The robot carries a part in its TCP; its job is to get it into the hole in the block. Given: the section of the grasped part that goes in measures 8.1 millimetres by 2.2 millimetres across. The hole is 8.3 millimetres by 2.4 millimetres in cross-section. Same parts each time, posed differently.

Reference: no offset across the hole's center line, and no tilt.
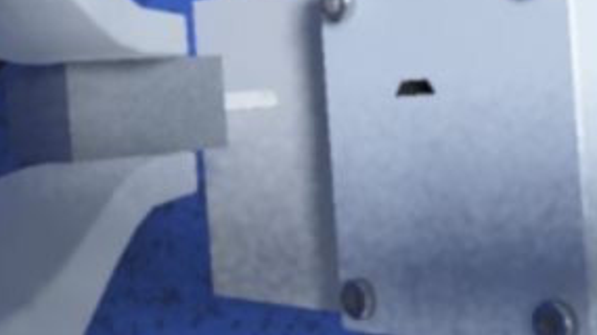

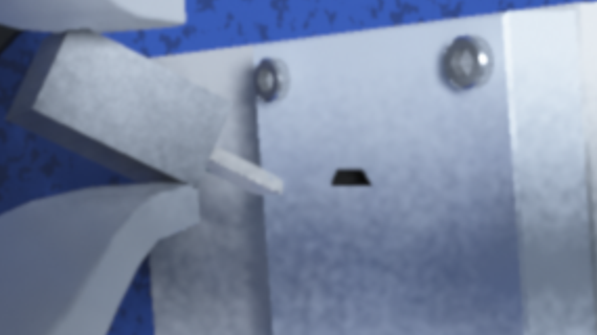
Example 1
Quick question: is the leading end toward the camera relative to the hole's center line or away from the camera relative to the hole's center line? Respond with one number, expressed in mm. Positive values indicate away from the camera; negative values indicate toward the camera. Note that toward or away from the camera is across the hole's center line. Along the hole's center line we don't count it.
-1
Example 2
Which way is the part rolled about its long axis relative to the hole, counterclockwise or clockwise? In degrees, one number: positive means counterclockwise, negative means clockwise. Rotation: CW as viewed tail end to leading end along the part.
0
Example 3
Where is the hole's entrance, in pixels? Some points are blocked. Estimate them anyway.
[350, 177]
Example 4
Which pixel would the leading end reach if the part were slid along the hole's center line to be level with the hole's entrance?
[356, 177]
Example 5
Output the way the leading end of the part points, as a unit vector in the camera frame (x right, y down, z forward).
[0.84, 0.43, 0.32]

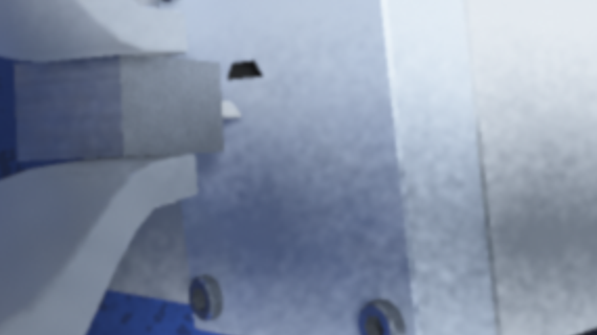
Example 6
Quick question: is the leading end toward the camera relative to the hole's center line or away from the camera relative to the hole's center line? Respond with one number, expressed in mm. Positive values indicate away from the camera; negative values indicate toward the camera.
+4
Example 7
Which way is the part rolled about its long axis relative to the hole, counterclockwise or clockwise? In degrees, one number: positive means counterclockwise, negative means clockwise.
0
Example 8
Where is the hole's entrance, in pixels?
[243, 70]
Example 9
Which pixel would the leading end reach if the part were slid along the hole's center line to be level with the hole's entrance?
[232, 109]
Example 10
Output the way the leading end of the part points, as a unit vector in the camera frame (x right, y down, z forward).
[0.49, 0.00, 0.87]
